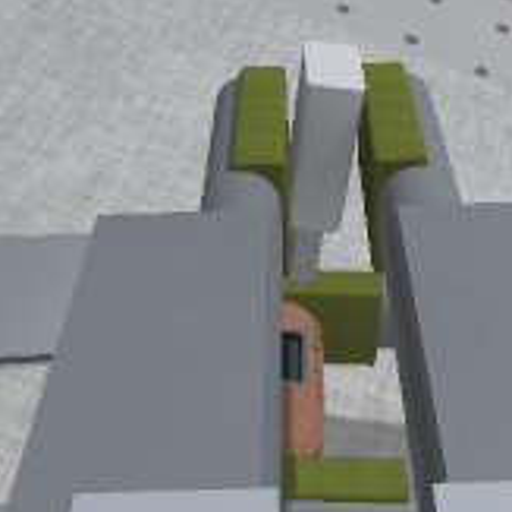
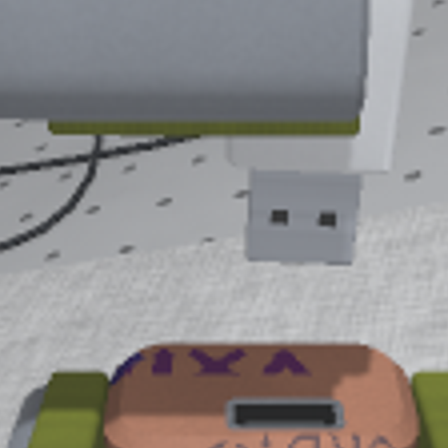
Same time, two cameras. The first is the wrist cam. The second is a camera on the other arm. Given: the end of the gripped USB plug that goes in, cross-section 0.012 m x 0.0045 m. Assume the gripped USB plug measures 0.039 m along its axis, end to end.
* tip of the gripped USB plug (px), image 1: (301, 260)
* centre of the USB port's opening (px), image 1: (290, 355)
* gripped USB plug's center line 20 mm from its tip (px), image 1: (317, 163)
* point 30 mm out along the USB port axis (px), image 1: (312, 226)
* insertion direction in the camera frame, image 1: [-0.13, 0.89, 0.43]
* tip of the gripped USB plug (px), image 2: (298, 255)
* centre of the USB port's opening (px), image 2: (284, 414)
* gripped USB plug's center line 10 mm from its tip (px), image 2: (305, 174)
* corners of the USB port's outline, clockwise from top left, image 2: (234, 403), (333, 403), (336, 425), (234, 425)
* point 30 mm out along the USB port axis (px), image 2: (290, 188)
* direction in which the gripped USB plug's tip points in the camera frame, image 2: [-0.05, 0.86, 0.50]
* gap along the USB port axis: 0.021 m
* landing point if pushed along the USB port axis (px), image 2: (293, 411)
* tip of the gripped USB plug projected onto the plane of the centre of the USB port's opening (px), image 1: (286, 351)
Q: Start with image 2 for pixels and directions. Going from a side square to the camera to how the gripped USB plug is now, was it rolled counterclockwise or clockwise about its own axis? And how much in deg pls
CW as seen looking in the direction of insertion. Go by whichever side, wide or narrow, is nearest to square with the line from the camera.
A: 5° counterclockwise
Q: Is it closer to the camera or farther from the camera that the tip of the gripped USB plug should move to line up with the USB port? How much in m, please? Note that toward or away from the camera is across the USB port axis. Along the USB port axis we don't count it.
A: 0.001 m closer
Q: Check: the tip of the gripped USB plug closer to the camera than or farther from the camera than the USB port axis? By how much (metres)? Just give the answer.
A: 0.001 m farther
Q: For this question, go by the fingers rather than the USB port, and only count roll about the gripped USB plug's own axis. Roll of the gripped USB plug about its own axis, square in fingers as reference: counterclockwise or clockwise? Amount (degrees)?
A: 0°
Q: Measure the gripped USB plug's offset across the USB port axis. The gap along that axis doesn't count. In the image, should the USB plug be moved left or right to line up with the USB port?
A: Left
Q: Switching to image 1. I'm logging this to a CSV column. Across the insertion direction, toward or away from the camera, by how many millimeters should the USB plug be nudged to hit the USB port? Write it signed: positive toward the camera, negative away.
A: 1
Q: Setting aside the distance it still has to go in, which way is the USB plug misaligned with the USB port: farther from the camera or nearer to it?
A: Farther
